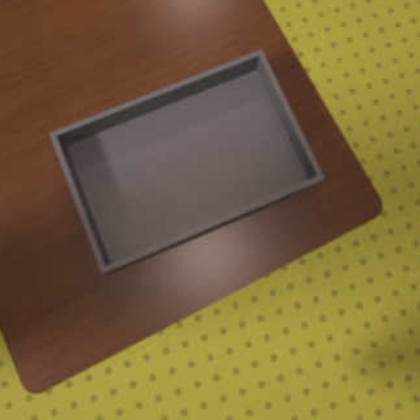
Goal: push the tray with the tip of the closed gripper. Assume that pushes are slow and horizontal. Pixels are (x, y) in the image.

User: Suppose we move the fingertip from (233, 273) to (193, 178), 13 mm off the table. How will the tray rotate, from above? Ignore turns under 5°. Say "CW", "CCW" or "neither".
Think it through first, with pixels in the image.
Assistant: In the image, it goes mostly up.
The center of mass is at (187, 162).
The push's line passes through the center of mass.
Pushing up, through the center of mass, slides it with almost no turn.
Answer: neither
